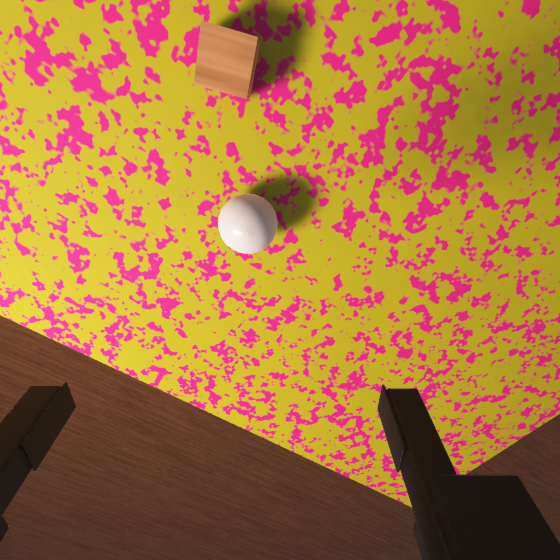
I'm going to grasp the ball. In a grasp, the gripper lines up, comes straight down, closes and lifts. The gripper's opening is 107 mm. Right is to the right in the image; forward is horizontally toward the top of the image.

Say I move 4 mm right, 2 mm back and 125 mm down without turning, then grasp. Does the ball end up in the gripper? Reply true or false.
false

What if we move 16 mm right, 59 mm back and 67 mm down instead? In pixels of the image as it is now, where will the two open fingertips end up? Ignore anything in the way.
[183, 379] and [364, 381]
